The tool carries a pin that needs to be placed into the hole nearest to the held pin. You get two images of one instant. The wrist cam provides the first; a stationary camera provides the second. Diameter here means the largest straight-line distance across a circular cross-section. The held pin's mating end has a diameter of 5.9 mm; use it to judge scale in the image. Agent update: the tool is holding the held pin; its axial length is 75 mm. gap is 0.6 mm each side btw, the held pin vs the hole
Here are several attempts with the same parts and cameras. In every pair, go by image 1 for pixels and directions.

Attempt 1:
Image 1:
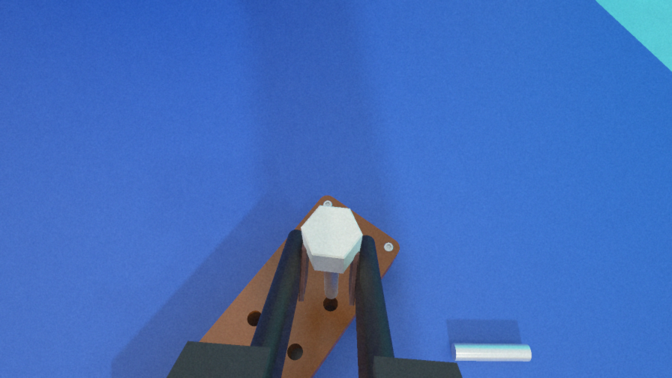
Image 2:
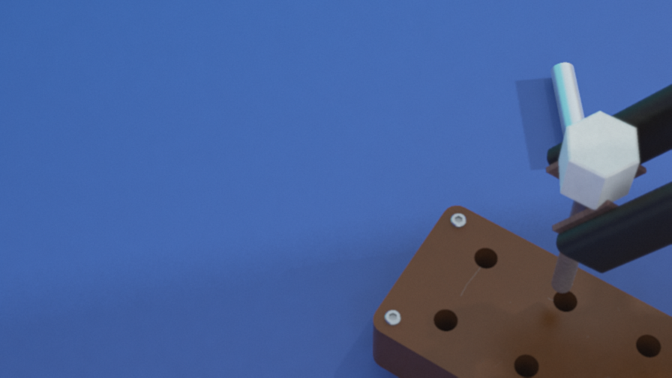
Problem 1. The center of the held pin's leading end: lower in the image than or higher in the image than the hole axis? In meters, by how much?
higher, 0.0028 m

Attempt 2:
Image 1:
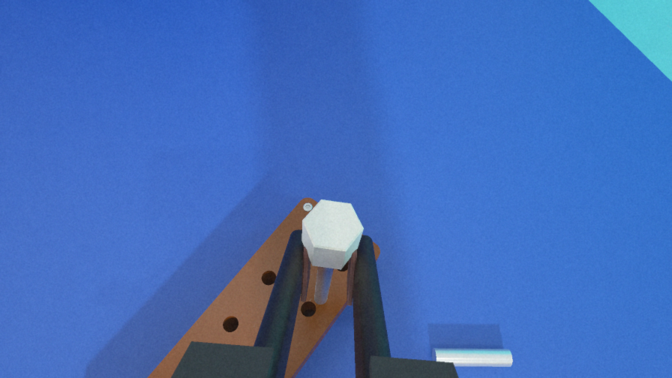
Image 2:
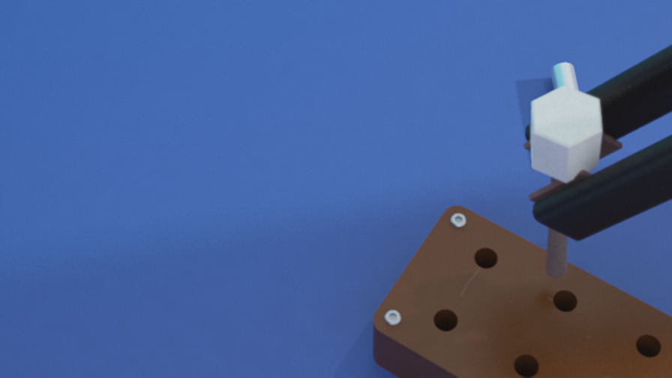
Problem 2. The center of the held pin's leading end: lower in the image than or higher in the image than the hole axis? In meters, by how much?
higher, 0.0033 m

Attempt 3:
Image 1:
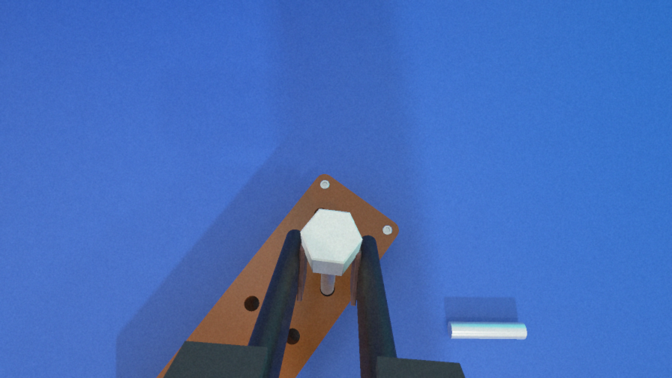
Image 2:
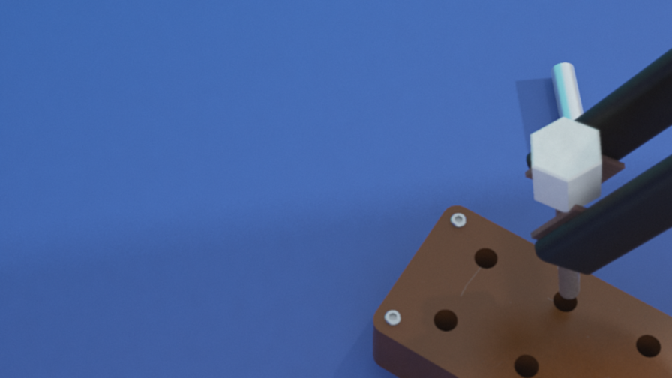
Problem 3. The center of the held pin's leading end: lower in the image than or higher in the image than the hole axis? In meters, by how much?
0.0000 m

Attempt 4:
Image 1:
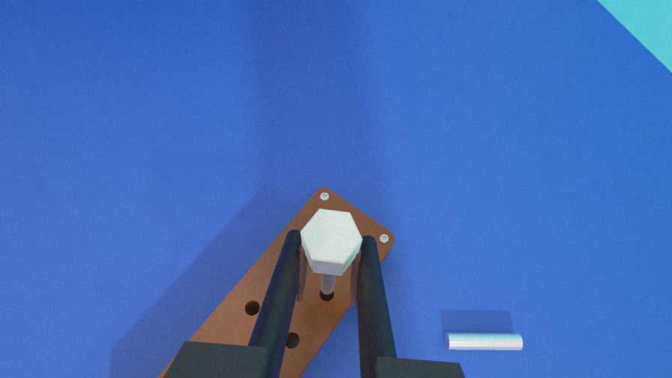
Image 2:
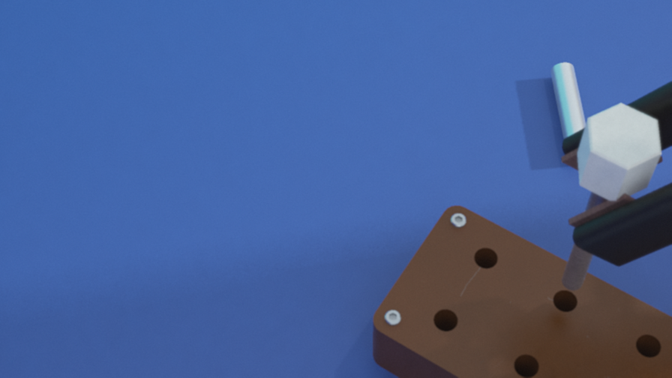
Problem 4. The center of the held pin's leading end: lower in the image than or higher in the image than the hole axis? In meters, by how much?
0.0000 m
